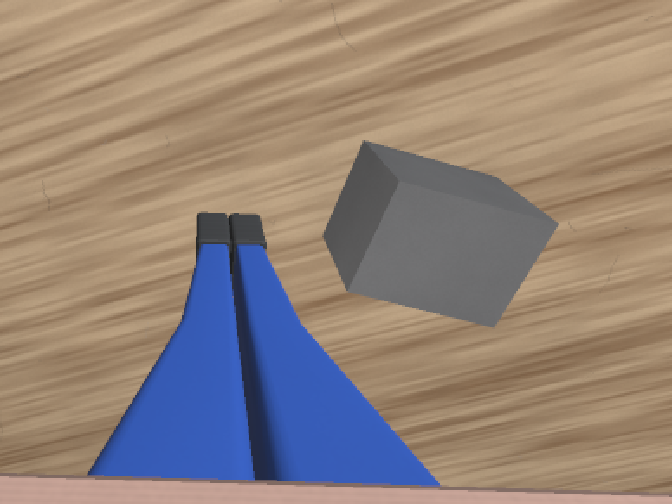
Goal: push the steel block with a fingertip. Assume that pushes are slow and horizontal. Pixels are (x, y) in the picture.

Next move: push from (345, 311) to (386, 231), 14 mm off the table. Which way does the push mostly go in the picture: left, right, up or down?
up

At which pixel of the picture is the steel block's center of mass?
(426, 230)

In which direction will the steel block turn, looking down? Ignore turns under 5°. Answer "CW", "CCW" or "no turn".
CW
